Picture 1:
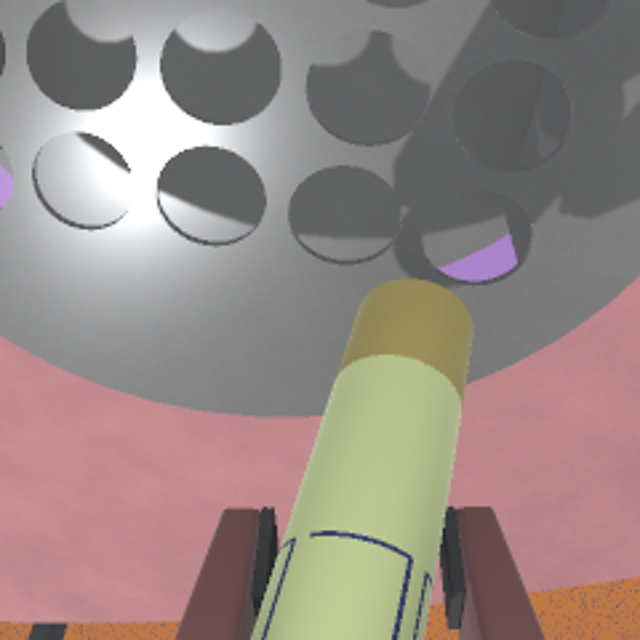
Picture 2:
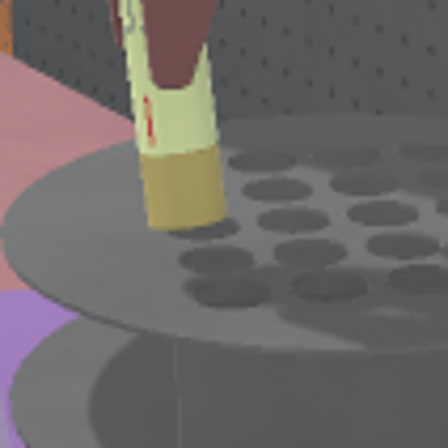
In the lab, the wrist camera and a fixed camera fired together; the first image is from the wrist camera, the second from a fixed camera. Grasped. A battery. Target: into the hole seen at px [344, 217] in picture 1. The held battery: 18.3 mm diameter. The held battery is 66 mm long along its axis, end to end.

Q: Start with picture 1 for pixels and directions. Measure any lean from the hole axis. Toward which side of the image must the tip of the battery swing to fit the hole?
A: Left
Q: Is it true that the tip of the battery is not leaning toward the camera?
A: No
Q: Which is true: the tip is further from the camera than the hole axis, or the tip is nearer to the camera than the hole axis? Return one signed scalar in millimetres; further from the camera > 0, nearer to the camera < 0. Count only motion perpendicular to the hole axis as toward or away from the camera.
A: +10.6
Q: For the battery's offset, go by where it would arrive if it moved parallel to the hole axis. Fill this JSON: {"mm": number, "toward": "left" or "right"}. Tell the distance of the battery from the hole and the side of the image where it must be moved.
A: {"mm": 11.8, "toward": "left"}
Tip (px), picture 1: (415, 324)
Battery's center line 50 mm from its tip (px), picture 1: (346, 608)
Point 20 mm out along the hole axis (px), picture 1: (337, 284)
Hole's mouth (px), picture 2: (217, 259)
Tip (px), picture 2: (188, 221)
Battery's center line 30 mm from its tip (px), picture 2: (171, 92)
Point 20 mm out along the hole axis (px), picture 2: (215, 179)
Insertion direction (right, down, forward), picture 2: [0.02, 0.94, 0.34]
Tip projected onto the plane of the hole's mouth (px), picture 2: (189, 282)
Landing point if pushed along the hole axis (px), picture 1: (413, 272)
